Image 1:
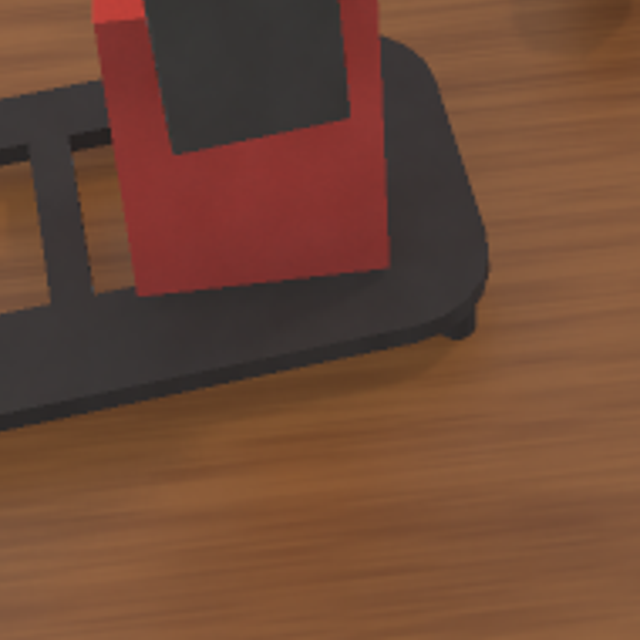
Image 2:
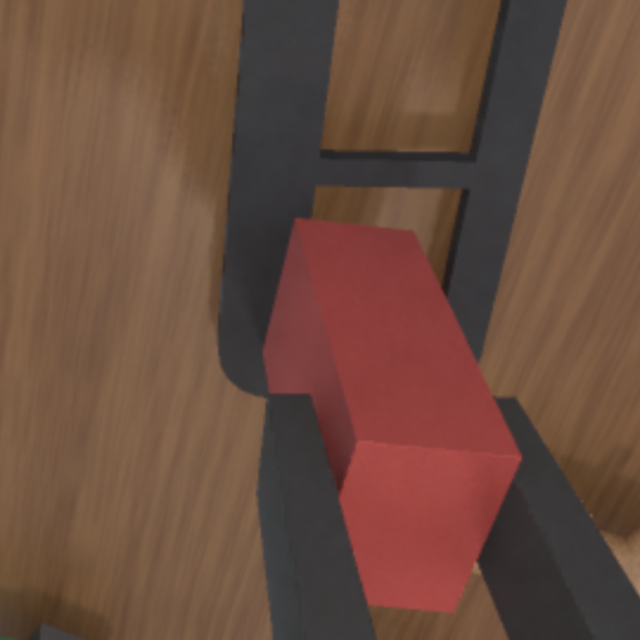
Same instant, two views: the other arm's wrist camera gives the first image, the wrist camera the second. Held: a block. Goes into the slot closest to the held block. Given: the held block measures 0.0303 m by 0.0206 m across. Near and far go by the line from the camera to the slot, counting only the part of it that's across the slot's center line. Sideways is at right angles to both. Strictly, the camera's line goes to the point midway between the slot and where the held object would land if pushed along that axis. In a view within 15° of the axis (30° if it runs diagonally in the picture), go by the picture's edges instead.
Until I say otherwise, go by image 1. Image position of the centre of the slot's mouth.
(222, 183)

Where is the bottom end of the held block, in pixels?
(256, 215)

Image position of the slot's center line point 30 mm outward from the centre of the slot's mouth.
(197, 16)

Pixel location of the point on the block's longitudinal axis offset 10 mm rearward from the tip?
(251, 162)

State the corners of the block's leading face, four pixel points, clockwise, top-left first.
(130, 166), (369, 139), (389, 268), (137, 297)

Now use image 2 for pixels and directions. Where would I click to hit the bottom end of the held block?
(335, 293)

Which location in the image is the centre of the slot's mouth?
(378, 273)

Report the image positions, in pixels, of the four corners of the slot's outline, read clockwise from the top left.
(315, 186), (470, 189), (435, 353), (294, 350)

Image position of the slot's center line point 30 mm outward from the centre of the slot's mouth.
(431, 400)

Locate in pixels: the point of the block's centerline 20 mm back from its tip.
(360, 377)

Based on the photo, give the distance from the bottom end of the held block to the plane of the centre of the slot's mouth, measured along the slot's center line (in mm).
1.8

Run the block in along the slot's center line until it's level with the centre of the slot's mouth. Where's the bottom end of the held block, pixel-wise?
(333, 287)

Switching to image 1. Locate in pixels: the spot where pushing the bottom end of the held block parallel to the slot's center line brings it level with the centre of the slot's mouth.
(258, 225)

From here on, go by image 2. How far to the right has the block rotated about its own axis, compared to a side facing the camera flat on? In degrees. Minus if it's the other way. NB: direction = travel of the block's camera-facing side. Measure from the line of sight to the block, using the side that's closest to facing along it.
+26

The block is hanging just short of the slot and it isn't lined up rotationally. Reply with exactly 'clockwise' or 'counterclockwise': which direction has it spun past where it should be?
clockwise

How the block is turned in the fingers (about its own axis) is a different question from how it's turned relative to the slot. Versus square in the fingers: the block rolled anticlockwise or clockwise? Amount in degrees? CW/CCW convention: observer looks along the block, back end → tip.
6° clockwise

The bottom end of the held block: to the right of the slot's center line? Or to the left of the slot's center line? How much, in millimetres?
8.4 mm left

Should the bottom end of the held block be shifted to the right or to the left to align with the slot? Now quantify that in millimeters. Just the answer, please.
8.4 mm right

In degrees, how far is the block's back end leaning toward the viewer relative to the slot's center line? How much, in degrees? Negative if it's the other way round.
-1
